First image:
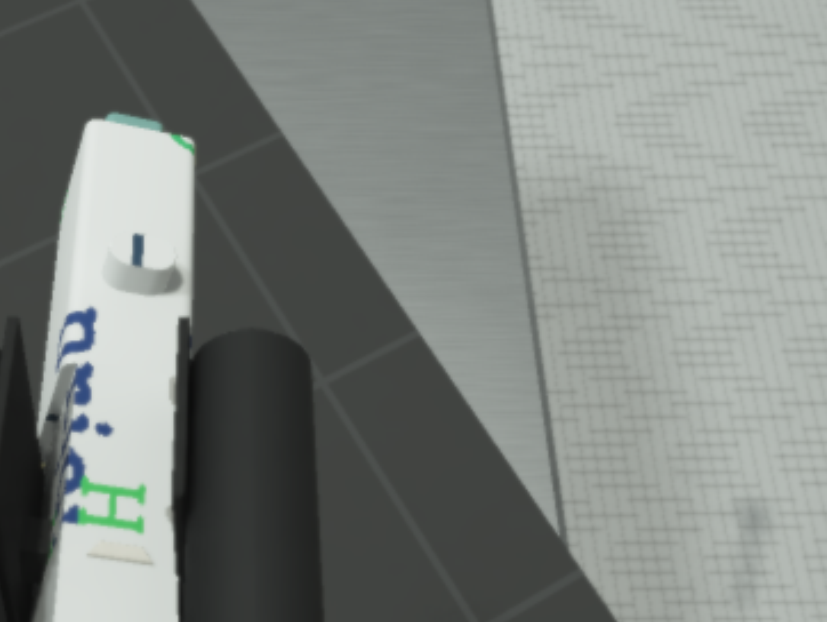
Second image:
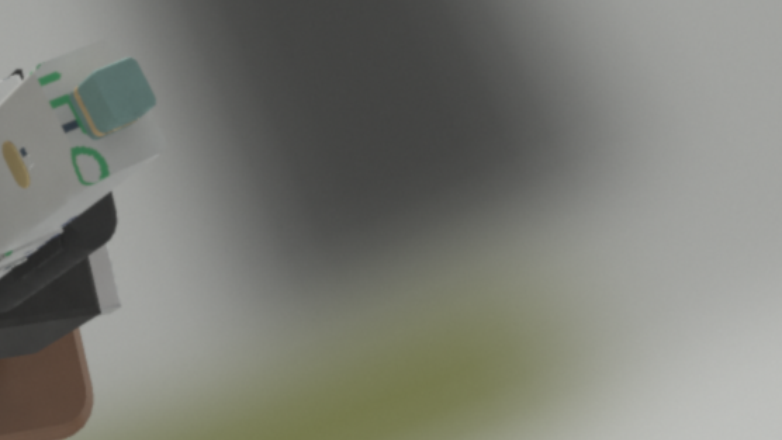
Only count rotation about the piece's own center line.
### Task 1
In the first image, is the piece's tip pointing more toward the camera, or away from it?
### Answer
away
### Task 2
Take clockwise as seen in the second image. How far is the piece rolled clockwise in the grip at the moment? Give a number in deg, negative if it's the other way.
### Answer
-15.6
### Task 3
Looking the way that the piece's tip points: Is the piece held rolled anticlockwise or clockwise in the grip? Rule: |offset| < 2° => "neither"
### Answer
clockwise
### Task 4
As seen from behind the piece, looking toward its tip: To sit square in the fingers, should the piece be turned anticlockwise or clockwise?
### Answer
anticlockwise
